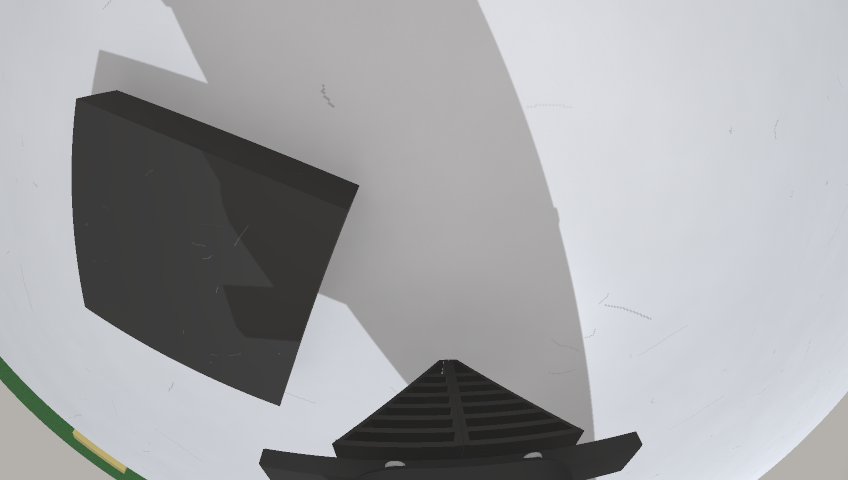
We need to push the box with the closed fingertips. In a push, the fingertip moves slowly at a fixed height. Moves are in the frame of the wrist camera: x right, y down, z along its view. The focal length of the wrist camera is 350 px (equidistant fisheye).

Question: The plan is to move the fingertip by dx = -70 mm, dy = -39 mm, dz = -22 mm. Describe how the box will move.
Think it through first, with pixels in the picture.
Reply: The push goes from (447, 365) to (230, 260).
In the picture, it goes mostly left.
The center of mass is at (183, 258).
The push's line passes above the center of mass.
Pushing left, above the center of mass, turns it counterclockwise.
Answer: It slides, and turns counterclockwise by about 10° (seen from above).
